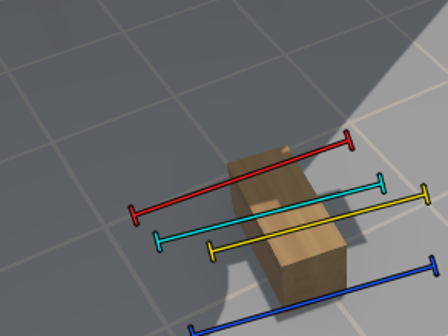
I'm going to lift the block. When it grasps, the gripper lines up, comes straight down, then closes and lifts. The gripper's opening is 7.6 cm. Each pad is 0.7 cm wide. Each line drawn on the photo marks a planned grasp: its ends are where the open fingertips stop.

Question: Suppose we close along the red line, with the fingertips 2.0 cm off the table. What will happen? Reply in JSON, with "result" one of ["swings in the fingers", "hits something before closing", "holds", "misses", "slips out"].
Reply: {"result": "holds"}
